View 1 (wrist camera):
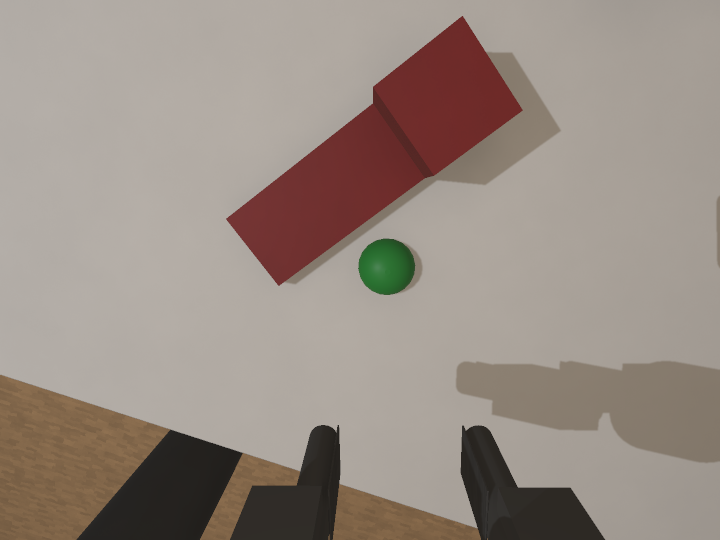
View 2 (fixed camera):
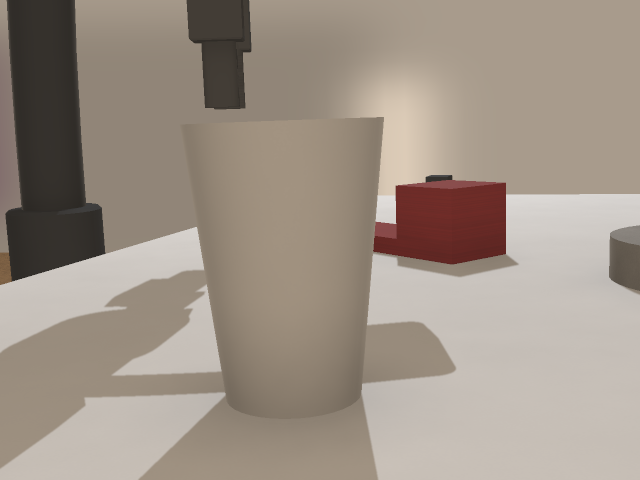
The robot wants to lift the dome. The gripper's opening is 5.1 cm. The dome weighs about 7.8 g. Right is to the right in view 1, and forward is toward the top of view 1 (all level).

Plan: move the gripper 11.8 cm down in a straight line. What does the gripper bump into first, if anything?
The table
